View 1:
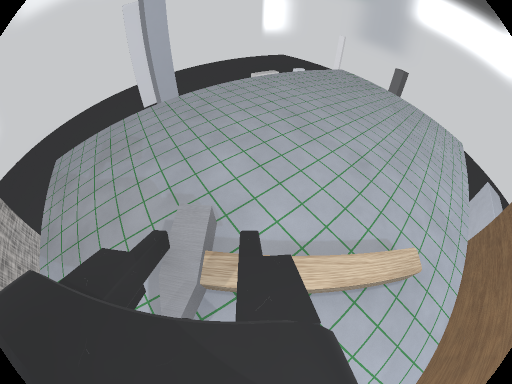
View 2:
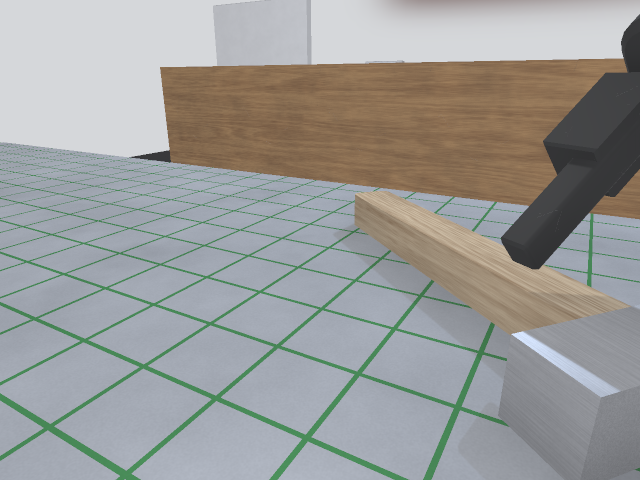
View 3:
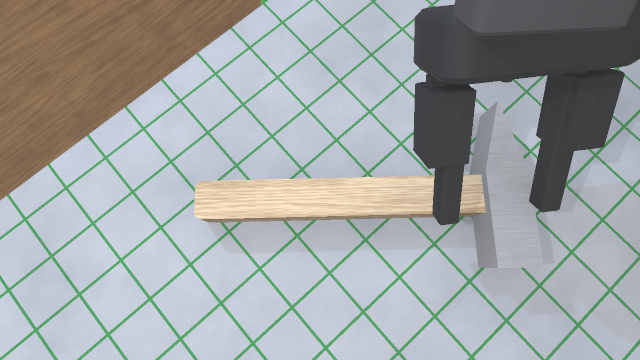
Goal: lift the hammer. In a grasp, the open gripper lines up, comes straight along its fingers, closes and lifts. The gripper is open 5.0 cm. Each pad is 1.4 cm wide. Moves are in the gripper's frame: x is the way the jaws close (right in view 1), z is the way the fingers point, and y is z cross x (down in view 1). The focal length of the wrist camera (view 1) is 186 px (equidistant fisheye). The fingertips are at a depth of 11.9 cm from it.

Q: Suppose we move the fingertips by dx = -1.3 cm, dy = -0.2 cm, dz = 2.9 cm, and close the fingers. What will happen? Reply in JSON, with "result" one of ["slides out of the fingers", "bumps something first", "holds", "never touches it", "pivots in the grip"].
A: {"result": "holds"}

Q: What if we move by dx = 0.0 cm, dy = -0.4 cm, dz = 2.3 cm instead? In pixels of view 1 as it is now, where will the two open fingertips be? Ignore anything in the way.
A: (179, 222) and (240, 222)

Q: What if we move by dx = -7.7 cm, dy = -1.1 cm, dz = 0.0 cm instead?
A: (91, 220) and (135, 223)
